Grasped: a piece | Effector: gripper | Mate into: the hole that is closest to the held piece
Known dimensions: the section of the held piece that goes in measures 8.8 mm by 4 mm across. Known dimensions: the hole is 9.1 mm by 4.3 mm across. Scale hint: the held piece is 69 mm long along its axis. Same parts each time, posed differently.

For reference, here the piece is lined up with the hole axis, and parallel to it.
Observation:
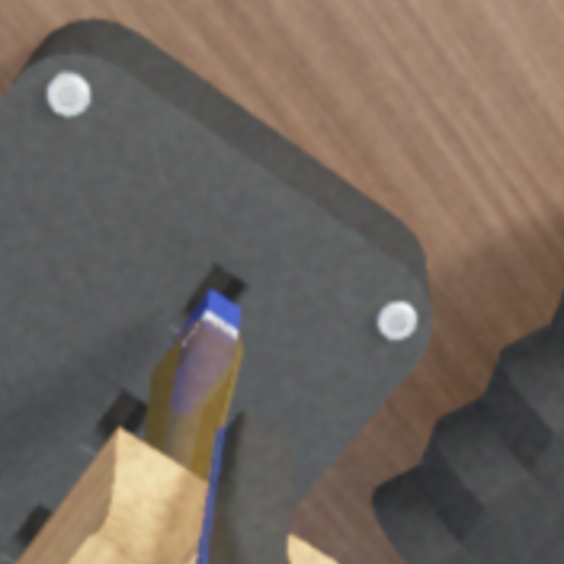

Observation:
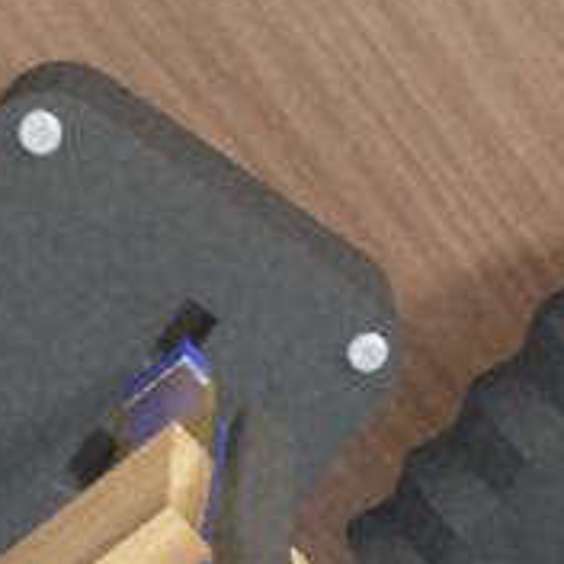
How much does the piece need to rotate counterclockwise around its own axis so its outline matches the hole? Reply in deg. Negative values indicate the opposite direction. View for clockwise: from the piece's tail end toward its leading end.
16

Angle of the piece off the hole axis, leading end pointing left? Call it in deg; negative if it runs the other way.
2

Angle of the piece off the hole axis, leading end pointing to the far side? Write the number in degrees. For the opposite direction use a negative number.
4

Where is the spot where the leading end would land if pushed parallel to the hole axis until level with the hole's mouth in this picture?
x=170, y=355

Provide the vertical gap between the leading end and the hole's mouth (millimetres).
5.1 mm
